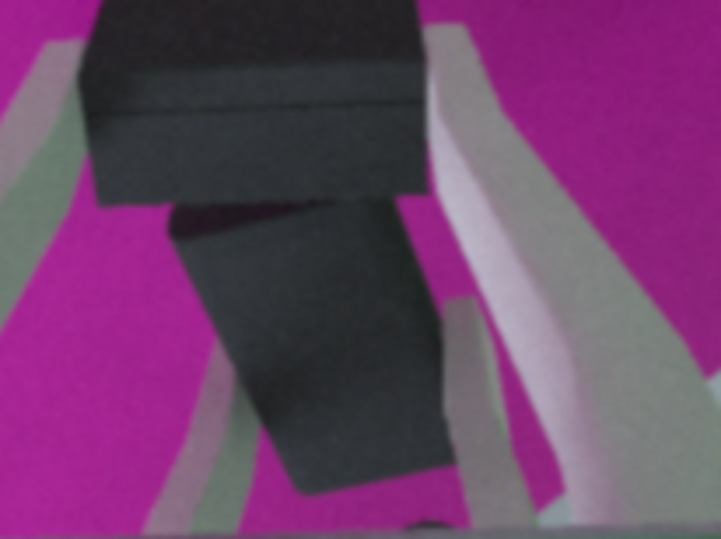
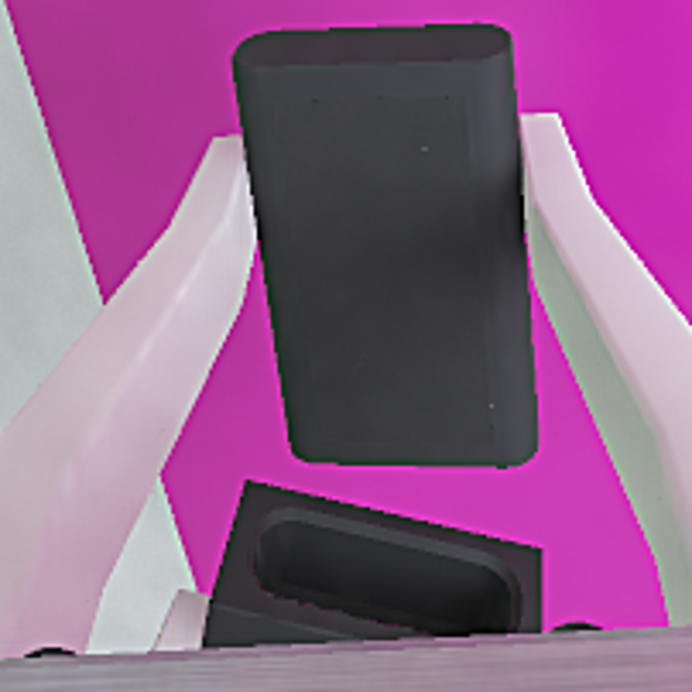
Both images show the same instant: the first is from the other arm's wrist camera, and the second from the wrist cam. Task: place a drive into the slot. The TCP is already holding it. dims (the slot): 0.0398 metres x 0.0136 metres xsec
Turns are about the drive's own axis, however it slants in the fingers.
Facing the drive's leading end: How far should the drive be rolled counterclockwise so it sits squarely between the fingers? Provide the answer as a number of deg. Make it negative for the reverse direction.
-6

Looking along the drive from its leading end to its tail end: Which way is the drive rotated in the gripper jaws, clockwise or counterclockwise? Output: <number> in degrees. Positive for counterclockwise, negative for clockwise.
6

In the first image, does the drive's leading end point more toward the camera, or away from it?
toward

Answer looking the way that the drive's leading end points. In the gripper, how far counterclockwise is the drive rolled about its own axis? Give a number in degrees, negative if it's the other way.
-6
